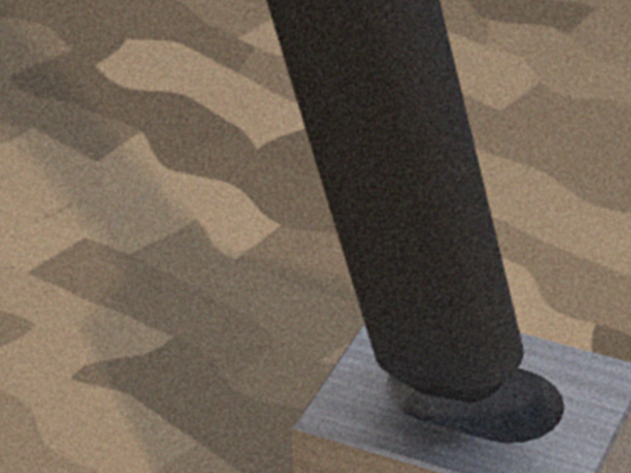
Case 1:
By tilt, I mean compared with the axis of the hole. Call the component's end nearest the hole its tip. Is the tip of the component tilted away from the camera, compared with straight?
Yes

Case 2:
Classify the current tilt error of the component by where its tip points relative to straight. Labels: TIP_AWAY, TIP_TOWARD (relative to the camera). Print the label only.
TIP_AWAY

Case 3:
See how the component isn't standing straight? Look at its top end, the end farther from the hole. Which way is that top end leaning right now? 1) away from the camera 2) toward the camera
2

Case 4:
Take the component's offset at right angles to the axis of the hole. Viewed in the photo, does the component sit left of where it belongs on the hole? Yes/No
Yes

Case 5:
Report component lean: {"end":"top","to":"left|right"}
{"end":"top","to":"left"}
